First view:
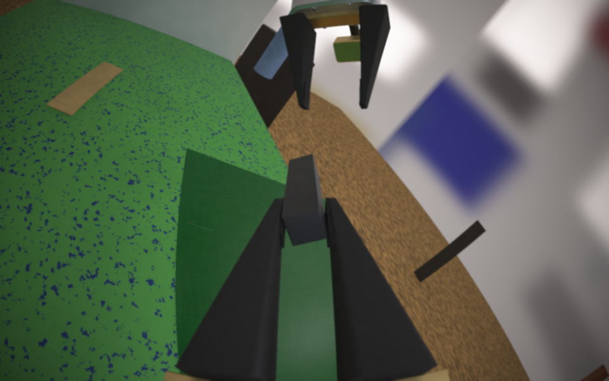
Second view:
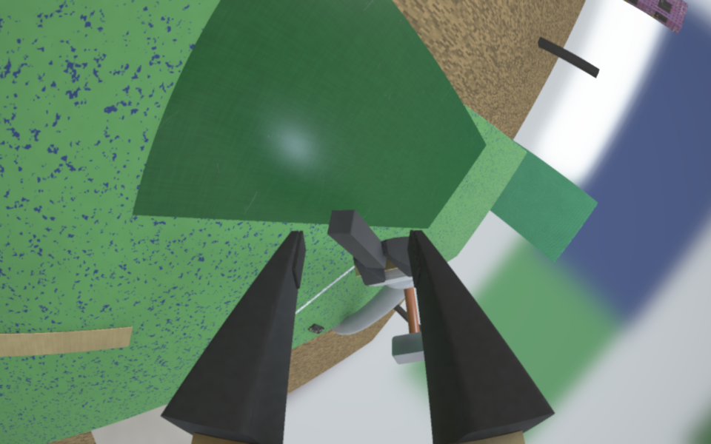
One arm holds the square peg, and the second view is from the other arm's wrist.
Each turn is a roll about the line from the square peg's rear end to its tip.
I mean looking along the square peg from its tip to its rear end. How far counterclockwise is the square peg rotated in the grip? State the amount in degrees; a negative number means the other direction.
-15.5
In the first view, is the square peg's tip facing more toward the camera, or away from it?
Away
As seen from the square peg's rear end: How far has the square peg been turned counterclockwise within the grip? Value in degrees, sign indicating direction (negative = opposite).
15.5
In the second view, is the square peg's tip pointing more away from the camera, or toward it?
Toward
